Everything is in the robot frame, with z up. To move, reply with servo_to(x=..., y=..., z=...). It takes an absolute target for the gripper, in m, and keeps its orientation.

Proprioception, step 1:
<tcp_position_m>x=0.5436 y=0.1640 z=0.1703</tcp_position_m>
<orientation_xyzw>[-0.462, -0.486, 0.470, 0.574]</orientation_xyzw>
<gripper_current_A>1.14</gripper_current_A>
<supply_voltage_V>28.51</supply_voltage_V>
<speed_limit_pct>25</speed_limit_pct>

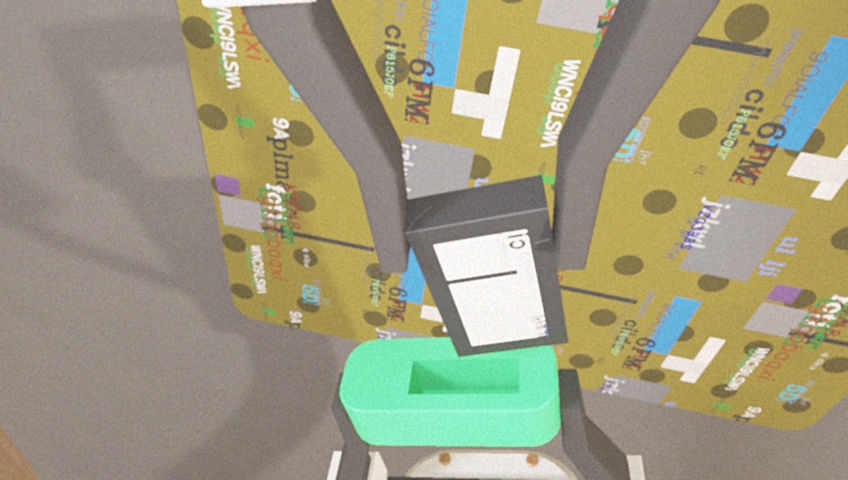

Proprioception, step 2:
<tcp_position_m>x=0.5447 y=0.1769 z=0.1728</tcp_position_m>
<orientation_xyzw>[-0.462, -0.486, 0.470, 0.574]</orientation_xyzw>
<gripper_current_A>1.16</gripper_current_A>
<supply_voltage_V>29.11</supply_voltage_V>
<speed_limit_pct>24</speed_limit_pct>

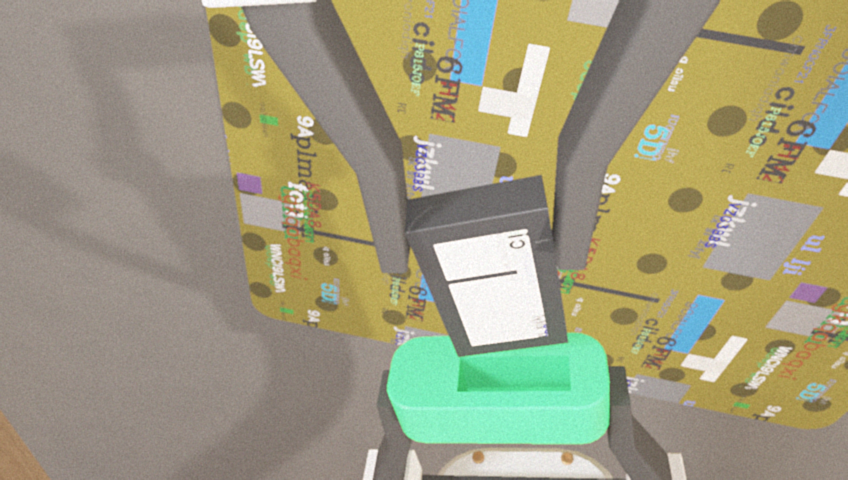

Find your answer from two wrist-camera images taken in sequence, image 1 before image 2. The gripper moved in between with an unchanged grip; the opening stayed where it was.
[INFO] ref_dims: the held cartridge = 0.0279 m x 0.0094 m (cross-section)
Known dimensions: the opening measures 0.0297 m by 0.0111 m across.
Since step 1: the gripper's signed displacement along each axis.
x=0.0011 y=0.0129 z=0.0025
